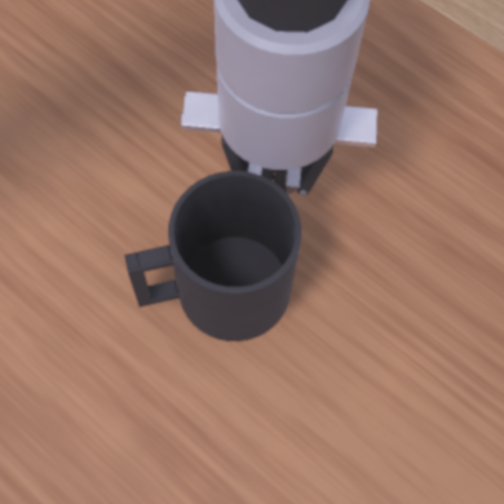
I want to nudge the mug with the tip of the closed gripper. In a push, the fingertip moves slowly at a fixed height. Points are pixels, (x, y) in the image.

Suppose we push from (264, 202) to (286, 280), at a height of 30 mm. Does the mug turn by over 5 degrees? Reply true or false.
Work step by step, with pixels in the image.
In the image, it goes mostly down.
The center of mass is at (225, 266). Projected to the push's height, it's at (225, 273).
The push's line passes right of the center of mass.
Pushing down, right of the center of mass, turns it clockwise.
Answer: true
